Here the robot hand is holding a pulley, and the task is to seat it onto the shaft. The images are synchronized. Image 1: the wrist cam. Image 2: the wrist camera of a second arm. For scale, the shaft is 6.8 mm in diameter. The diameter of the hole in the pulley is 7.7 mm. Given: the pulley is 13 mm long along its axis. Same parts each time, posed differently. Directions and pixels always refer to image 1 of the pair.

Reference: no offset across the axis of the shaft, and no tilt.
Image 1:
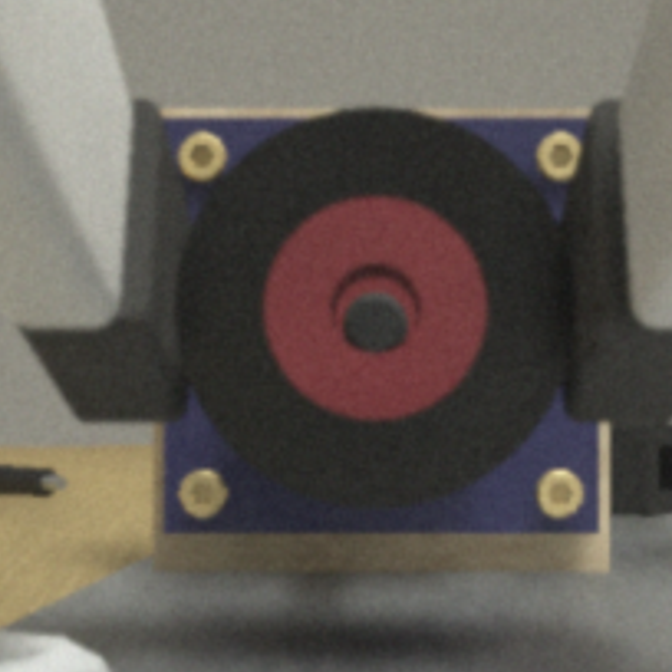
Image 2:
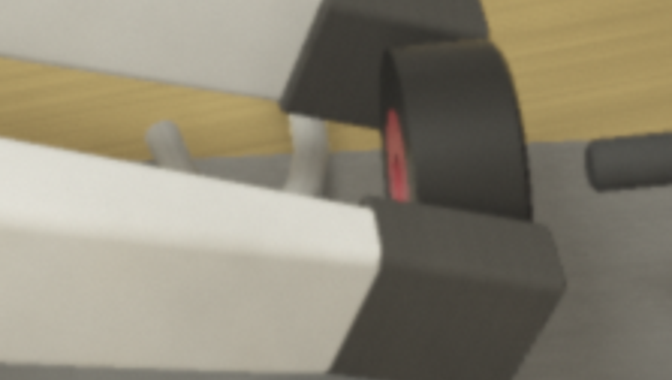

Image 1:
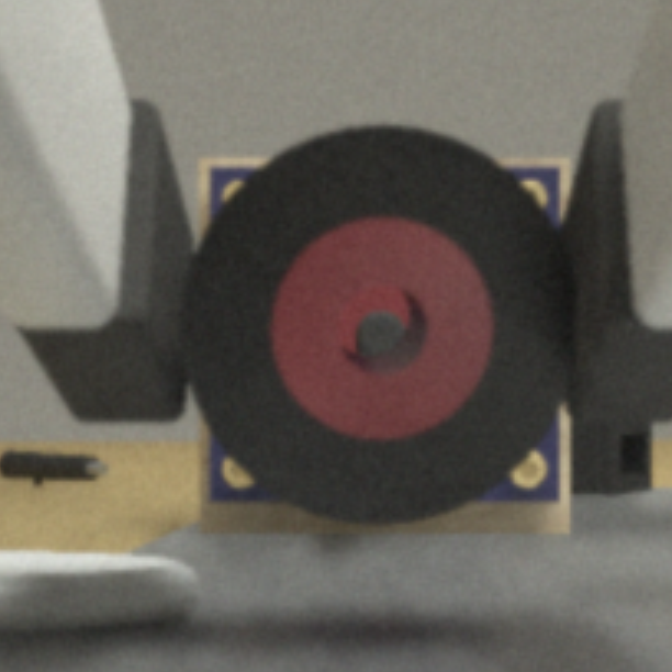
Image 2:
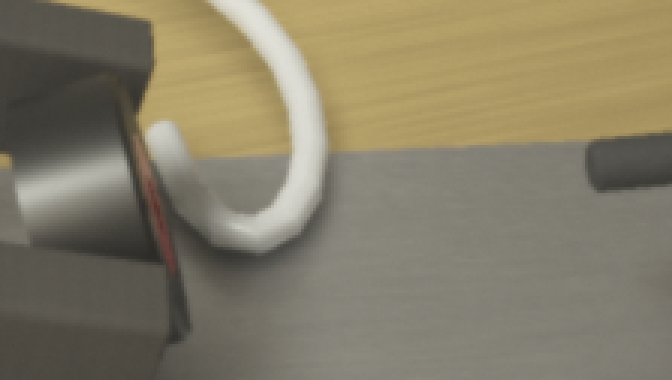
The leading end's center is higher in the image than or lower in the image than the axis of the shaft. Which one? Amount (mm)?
lower, 0.8 mm
